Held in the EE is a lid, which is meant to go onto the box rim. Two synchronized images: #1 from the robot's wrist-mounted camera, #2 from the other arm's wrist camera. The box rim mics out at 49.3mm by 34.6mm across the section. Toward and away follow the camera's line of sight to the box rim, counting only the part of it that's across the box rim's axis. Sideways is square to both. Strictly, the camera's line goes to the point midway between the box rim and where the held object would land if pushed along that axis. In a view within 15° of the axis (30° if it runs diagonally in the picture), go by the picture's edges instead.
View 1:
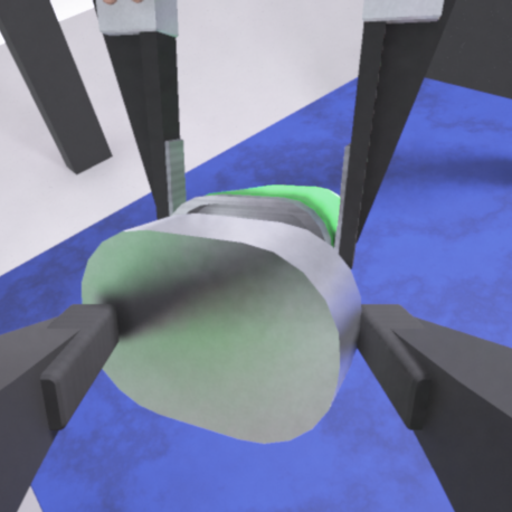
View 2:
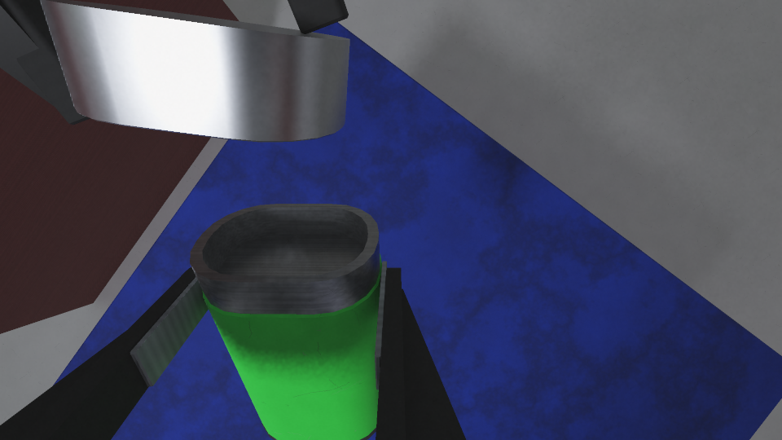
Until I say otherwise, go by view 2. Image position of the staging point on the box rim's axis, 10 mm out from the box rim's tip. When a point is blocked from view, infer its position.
[281, 205]

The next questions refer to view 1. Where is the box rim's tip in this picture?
[240, 260]

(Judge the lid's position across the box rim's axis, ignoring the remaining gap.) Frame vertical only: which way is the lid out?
Toward the bottom

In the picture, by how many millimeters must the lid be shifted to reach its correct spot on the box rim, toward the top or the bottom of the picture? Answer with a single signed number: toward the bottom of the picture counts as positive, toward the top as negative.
-4 mm

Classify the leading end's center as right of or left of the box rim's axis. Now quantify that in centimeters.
0.9 cm right

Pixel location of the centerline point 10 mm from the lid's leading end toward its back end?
[215, 325]

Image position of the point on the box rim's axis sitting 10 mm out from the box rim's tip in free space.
[229, 266]

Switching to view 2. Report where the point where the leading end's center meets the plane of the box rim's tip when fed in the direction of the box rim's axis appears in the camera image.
[259, 228]

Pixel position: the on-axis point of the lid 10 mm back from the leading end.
[220, 63]

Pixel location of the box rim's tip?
[288, 236]

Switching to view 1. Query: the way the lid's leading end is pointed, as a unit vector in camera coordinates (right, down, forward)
[0.43, -0.39, 0.82]

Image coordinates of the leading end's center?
[236, 308]

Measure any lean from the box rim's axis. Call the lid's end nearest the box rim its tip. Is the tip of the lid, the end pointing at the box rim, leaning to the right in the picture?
Yes

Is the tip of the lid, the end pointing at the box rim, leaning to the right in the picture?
Yes

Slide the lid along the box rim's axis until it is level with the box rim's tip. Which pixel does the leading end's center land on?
[270, 276]

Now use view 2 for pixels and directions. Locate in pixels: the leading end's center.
[225, 111]

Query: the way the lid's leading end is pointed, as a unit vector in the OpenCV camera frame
[-0.13, 0.87, 0.48]

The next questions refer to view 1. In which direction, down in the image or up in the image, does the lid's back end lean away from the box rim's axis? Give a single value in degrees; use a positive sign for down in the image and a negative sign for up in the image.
+4.9

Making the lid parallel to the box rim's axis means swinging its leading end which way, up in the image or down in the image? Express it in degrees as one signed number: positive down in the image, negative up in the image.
+4.9

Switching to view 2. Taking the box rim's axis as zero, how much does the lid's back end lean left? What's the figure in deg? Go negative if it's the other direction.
-9.4

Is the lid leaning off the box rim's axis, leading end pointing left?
yes
